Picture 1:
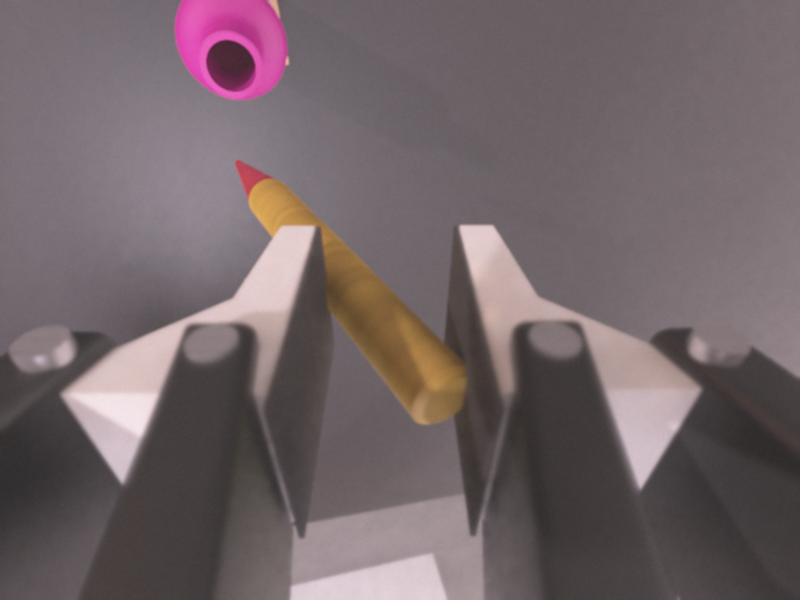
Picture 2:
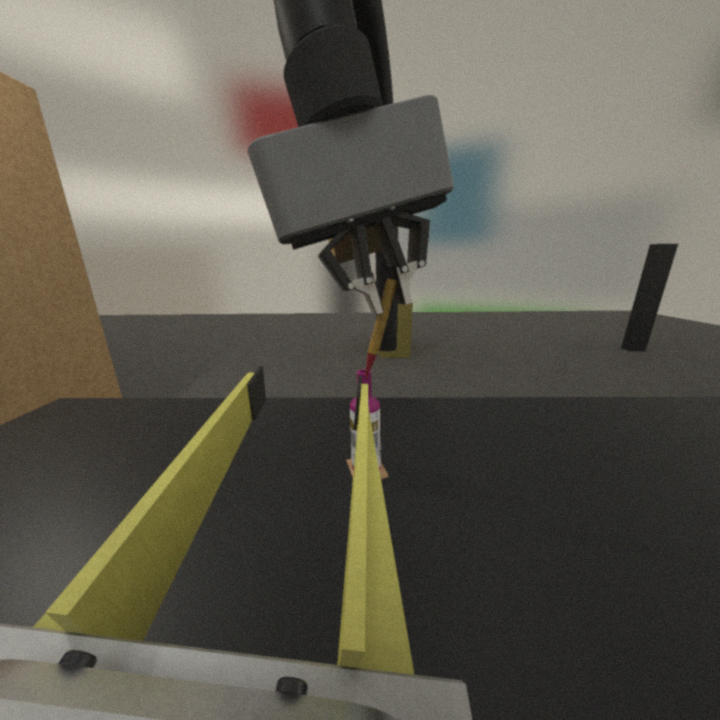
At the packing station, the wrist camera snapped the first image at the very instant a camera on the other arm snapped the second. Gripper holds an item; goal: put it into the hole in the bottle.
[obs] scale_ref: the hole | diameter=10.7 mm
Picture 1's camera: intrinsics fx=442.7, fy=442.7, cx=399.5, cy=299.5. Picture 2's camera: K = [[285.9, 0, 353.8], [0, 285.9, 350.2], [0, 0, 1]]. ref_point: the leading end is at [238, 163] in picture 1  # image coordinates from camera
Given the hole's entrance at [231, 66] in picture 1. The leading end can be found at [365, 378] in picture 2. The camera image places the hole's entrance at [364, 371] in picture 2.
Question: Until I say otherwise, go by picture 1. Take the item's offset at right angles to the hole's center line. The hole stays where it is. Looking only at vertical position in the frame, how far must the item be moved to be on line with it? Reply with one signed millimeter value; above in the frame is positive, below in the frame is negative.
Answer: +22.0 mm

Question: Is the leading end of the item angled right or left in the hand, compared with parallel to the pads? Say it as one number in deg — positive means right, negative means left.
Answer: -31.2

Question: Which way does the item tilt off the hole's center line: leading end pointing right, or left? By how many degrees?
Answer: Left, 16.1°

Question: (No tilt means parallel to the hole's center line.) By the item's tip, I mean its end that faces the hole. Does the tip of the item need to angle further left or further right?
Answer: Further right
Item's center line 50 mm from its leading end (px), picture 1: [317, 252]
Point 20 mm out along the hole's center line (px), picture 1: [229, 86]
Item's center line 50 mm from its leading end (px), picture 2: [380, 325]
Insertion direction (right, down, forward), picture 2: [0.03, 0.97, 0.23]
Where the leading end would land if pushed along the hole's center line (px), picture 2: [365, 378]
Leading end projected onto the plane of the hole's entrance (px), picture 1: [238, 162]

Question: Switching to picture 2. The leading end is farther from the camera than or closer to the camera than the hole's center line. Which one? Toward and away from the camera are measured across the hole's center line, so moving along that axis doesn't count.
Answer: Closer

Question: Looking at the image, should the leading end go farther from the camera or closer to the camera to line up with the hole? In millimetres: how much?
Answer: Farther, 22.2 mm
